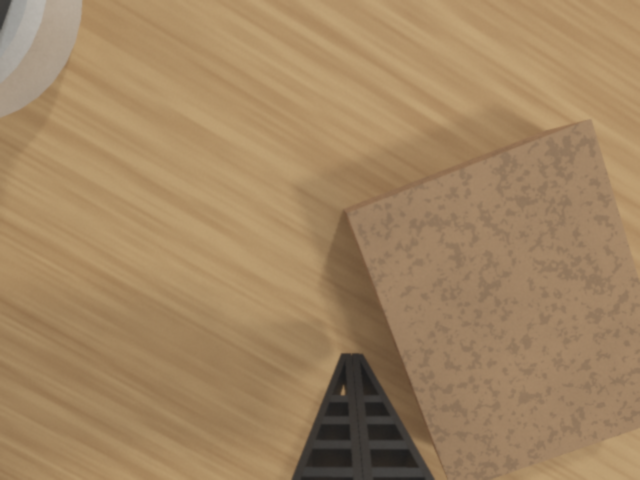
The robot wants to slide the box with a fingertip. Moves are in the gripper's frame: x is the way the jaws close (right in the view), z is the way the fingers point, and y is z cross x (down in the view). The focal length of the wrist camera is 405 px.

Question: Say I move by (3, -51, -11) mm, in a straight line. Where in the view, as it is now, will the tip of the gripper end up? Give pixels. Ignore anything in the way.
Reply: (374, 264)

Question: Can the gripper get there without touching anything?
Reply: Yes.

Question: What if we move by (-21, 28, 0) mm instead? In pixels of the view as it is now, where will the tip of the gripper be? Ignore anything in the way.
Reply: (293, 415)

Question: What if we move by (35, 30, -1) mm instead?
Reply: (439, 422)

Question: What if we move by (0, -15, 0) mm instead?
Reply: (353, 334)

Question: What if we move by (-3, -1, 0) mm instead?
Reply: (343, 363)
